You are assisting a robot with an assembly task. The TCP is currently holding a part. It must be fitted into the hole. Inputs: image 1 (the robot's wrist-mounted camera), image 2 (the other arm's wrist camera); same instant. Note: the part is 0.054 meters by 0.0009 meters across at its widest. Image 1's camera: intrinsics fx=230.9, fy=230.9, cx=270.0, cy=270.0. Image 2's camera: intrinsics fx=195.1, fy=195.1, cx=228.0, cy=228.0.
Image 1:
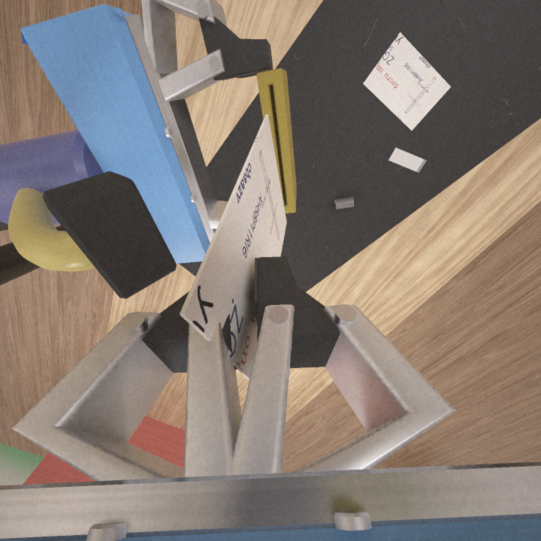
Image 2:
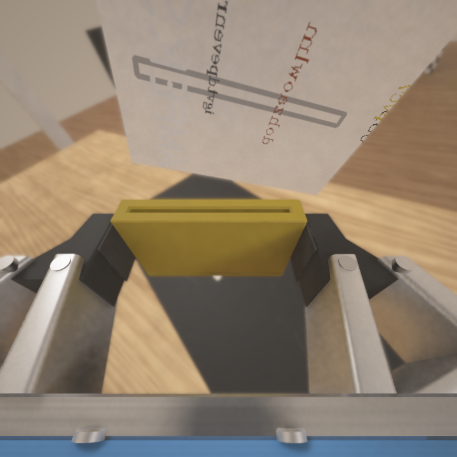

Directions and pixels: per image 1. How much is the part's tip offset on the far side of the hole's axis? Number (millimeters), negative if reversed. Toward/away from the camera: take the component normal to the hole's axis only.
7

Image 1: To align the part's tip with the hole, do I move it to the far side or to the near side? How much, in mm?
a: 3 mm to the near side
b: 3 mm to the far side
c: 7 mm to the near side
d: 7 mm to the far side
c

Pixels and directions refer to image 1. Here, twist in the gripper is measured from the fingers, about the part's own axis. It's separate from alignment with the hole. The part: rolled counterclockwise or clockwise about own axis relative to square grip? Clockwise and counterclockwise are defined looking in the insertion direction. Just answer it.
counterclockwise

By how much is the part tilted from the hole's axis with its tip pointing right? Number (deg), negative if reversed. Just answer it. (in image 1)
1

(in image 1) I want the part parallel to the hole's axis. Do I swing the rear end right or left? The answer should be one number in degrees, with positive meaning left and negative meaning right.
-1

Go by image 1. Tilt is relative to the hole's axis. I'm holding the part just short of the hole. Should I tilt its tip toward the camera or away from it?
Away from the camera.

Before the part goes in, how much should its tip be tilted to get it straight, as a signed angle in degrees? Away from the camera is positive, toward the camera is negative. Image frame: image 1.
+14°

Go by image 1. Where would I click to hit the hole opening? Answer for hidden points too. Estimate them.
(279, 154)

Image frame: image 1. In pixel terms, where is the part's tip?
(278, 178)

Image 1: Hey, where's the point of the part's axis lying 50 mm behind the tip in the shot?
(258, 257)

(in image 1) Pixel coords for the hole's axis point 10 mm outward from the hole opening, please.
(277, 159)

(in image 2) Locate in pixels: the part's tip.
(232, 179)

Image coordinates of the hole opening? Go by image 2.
(209, 209)

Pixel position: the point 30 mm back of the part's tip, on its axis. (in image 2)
(275, 42)

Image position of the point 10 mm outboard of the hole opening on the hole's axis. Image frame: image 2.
(207, 185)

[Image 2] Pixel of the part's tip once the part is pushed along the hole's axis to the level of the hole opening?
(231, 210)

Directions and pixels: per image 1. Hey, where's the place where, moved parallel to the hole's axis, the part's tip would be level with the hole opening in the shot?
(280, 170)
